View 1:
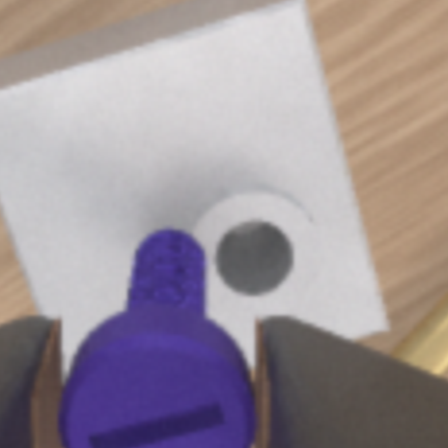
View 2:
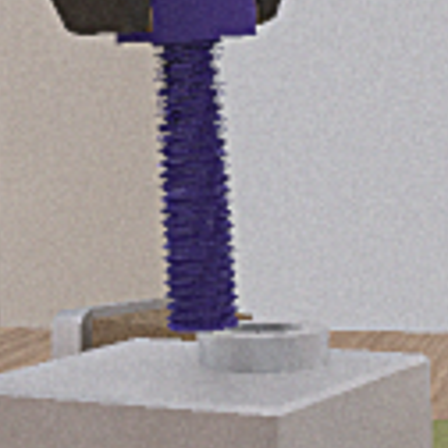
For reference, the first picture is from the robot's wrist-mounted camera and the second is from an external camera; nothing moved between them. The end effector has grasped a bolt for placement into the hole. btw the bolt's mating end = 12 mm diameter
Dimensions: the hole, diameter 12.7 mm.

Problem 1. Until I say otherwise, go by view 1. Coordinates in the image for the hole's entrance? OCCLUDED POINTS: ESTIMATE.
(254, 258)
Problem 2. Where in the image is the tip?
(170, 262)
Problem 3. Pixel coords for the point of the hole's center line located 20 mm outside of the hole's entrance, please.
(266, 305)
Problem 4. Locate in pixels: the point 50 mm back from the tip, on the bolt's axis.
(158, 405)
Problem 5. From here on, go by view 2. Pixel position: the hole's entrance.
(262, 327)
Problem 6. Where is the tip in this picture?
(203, 326)
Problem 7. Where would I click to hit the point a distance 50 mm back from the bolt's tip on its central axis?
(184, 16)
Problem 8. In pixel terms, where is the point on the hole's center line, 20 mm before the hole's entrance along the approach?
(259, 206)
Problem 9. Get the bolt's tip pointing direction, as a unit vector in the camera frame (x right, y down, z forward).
[0.06, 1.00, -0.01]
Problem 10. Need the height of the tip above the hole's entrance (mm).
1.7 mm
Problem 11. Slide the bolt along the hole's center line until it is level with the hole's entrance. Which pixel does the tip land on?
(203, 337)
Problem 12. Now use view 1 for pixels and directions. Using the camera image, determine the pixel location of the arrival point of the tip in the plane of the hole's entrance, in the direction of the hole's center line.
(170, 259)
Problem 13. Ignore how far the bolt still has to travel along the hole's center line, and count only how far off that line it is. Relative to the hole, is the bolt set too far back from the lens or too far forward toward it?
Too far forward toward the lens, 2.1 mm.
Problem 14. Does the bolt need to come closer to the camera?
No.
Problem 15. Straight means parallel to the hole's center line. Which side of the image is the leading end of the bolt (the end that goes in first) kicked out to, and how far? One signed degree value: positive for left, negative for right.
-3°
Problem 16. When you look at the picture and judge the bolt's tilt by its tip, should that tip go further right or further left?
The tip should go further left.
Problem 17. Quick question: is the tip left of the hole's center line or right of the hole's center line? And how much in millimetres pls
left, 13.3 mm
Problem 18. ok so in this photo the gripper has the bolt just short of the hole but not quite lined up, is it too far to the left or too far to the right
too far to the left
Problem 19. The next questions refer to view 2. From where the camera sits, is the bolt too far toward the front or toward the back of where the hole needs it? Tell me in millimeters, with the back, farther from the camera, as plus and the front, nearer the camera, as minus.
-9.4 mm
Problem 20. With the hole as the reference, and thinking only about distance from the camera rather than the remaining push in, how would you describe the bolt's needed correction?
Further from the camera
